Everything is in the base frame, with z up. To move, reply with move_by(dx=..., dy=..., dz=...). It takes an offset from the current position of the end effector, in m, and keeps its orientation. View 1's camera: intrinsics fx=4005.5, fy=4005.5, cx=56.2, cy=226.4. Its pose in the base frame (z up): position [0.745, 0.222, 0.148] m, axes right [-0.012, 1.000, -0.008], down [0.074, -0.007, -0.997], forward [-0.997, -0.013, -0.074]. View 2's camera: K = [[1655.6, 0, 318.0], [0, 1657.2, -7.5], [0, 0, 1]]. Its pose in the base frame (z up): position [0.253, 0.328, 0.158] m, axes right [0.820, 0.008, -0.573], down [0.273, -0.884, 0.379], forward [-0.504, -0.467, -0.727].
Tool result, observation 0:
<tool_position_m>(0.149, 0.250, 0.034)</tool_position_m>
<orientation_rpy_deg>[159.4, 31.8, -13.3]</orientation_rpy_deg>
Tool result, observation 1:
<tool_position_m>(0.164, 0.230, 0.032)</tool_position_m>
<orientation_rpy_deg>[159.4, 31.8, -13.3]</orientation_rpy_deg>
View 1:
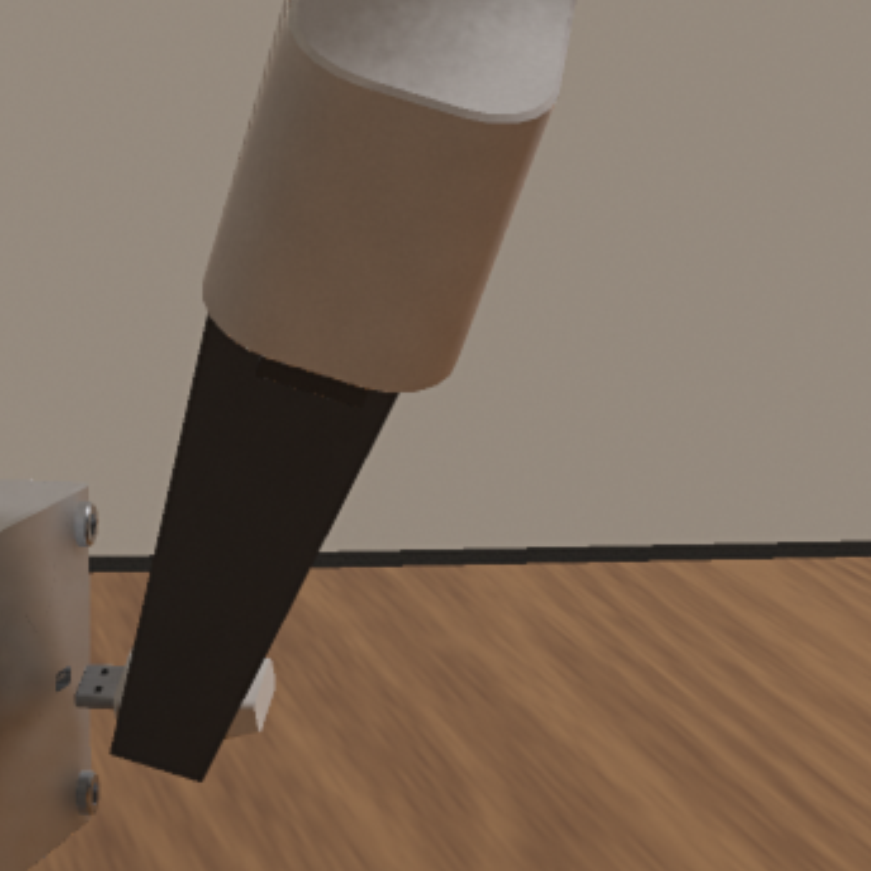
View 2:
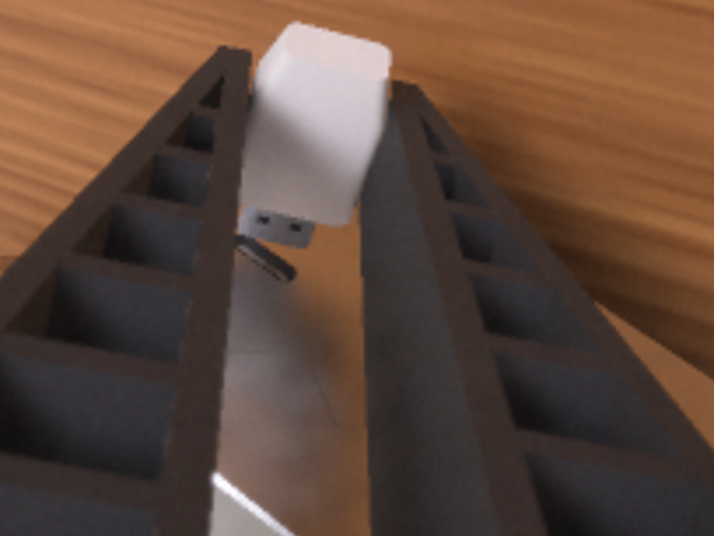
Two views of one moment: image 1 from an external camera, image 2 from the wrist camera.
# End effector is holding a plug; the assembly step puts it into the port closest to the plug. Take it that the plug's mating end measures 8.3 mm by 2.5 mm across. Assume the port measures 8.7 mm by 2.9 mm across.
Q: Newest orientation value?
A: [159.4, 31.8, -13.3]
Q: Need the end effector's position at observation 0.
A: (0.149, 0.250, 0.034)
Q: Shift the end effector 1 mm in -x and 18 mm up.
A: move_by(dx=-0.001, dy=0.000, dz=0.018)
